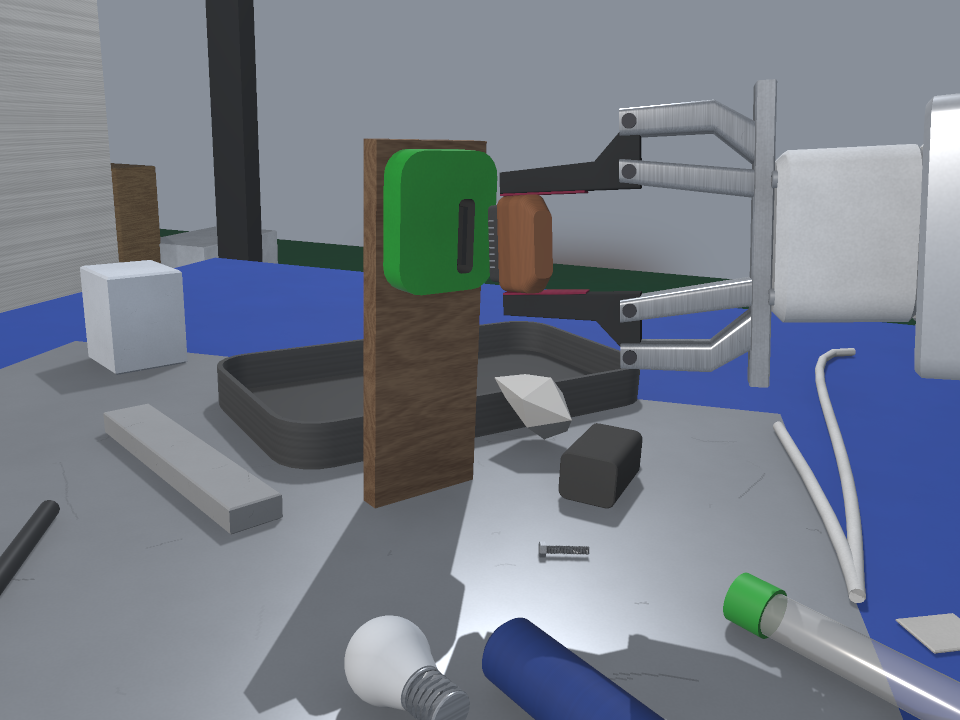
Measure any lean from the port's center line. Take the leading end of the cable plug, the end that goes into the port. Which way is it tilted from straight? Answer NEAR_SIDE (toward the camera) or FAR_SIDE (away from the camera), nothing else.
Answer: FAR_SIDE

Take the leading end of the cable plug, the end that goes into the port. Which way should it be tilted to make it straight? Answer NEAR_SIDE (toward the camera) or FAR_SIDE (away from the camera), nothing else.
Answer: NEAR_SIDE

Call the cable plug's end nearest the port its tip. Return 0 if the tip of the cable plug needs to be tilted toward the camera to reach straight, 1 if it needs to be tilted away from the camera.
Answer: 0

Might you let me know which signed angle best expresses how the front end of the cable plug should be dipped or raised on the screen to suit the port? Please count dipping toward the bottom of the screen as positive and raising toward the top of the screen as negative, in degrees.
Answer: -6°

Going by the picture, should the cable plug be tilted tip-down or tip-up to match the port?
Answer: tip-up

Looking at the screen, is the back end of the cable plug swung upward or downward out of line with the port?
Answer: upward
